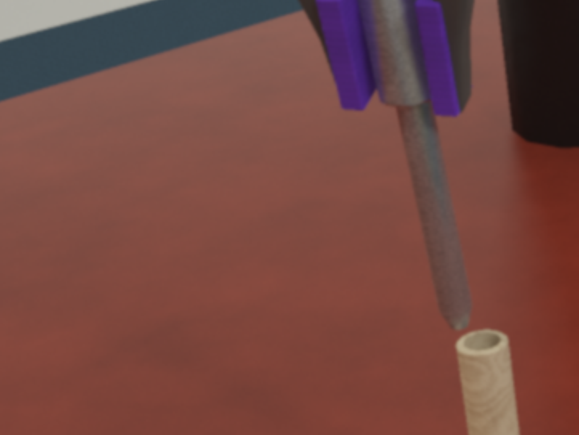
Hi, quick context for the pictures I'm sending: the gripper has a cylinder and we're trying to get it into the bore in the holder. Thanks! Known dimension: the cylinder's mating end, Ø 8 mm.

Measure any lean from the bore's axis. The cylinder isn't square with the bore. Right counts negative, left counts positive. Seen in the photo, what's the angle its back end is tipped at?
3°
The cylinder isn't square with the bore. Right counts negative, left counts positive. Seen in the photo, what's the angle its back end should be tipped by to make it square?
-3°
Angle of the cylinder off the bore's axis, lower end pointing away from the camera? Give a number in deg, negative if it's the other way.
-1
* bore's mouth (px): (482, 341)
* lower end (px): (459, 325)
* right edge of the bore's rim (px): (500, 338)
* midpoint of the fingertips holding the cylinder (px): (407, 98)
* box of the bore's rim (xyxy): [463, 332, 501, 350]
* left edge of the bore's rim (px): (463, 343)
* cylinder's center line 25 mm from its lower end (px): (439, 227)
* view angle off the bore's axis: 63°
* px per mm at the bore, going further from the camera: 1.9
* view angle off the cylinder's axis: 65°
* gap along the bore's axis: 4.0 mm
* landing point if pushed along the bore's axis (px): (461, 340)
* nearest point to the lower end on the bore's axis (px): (480, 326)
